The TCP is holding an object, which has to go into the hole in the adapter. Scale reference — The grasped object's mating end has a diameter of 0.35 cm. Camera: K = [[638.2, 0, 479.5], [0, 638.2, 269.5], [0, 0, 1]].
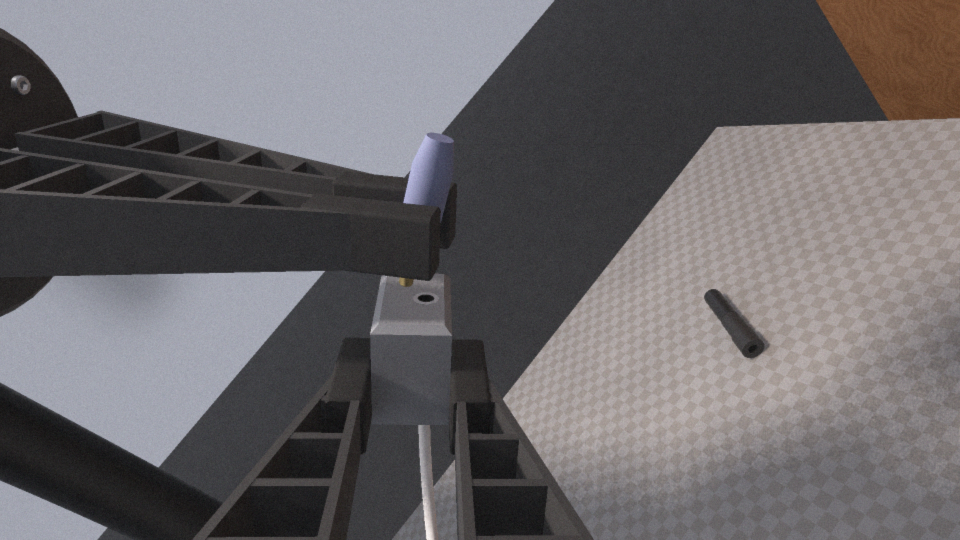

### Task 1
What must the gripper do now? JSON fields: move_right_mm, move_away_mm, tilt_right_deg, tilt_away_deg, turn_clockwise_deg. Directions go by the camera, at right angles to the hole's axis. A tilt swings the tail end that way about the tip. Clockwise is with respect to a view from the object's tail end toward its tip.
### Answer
{"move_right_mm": 5.2, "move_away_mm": 1.7, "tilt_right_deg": -11, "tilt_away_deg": 3, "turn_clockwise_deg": 0}
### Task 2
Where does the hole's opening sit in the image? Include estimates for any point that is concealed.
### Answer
(426, 298)
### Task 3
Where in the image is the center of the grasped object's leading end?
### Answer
(405, 284)
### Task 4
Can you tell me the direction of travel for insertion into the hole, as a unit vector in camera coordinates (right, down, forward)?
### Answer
[-0.05, 0.90, 0.42]
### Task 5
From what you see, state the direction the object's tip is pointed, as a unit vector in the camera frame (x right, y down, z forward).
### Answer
[-0.25, 0.86, 0.44]
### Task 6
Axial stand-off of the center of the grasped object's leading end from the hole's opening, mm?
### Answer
4.7 mm
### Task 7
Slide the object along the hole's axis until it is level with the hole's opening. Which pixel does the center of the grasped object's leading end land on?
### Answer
(405, 301)
